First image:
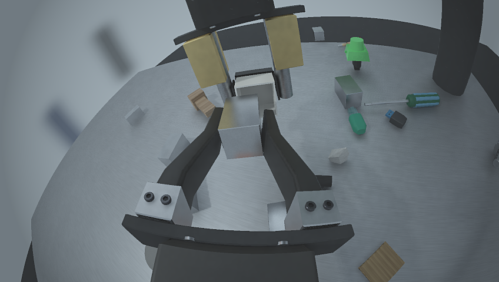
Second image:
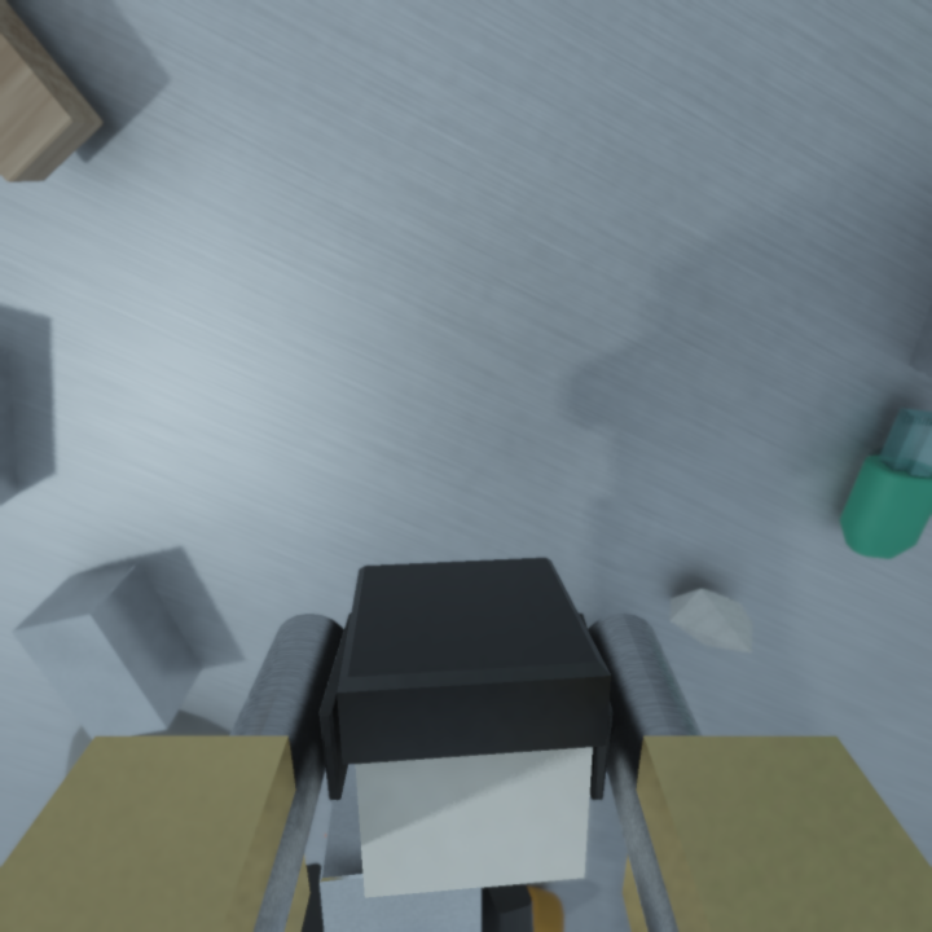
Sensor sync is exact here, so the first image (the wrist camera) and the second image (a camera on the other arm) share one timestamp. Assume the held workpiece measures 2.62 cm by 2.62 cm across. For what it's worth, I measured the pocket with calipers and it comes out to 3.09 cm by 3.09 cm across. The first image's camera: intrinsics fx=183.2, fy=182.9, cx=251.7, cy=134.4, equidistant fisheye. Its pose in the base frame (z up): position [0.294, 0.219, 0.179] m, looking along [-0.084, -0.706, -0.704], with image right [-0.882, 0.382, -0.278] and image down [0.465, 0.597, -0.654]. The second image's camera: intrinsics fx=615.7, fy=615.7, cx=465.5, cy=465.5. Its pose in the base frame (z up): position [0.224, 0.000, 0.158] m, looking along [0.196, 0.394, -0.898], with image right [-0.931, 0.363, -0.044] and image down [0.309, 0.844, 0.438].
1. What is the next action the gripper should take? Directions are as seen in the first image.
Shift the held workpiece 11.1 mm right and 5.0 mm to the near side. Then push it straight in.
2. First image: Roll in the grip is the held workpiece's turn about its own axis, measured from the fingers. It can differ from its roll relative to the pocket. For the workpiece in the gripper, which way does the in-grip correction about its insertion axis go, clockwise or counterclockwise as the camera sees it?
clockwise
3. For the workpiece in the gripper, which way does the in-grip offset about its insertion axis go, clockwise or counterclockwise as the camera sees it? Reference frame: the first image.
counterclockwise
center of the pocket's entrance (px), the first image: (257, 101)
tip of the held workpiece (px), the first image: (244, 109)
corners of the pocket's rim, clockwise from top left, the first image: (236, 88), (273, 83), (276, 114), (242, 119)
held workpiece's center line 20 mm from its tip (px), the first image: (243, 121)
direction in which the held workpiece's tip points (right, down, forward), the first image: [0.00, -0.60, 0.80]
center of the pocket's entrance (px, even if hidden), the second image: (466, 799)
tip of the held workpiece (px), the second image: (401, 807)
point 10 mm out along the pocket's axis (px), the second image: (466, 843)
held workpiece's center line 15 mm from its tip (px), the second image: (404, 870)
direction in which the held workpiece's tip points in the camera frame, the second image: [-0.01, -0.96, -0.28]
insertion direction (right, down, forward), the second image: [-0.01, -0.96, -0.28]
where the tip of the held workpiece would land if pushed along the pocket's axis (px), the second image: (400, 790)
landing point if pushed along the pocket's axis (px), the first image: (244, 106)
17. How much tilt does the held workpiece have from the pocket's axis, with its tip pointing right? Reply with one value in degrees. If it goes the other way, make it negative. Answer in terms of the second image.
0
